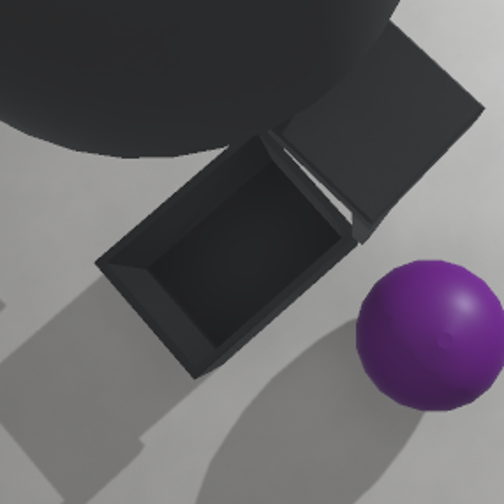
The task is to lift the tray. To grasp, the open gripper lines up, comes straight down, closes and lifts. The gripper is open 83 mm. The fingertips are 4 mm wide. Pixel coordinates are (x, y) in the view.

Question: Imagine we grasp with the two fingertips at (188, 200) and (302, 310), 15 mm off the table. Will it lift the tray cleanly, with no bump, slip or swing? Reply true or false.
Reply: true
